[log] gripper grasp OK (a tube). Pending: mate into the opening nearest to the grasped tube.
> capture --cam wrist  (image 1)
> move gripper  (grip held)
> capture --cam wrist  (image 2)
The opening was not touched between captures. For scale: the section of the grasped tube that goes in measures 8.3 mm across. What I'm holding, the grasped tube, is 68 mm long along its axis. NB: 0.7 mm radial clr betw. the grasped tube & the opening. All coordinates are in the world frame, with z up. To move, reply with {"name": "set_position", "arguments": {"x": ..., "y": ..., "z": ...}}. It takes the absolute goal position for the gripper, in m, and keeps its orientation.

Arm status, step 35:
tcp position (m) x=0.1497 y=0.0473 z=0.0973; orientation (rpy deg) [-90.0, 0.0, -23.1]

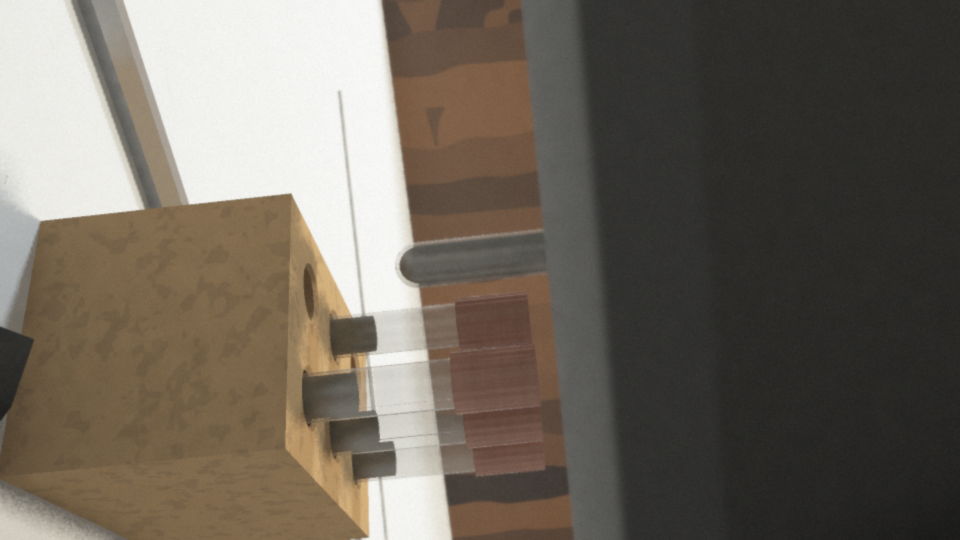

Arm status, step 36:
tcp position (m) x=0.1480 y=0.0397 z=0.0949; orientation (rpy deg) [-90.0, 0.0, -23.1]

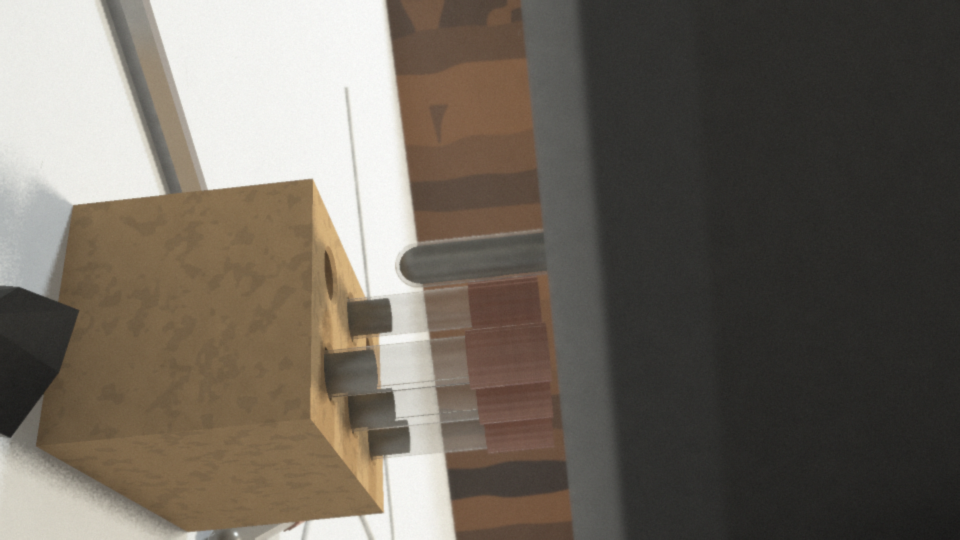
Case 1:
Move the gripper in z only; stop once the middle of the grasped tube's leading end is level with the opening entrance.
{"name": "set_position", "arguments": {"x": 0.1480, "y": 0.0397, "z": 0.0830}}
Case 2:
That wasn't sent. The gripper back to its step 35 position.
{"name": "set_position", "arguments": {"x": 0.1497, "y": 0.0473, "z": 0.0973}}
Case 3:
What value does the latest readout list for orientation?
[-90.0, 0.0, -23.1]
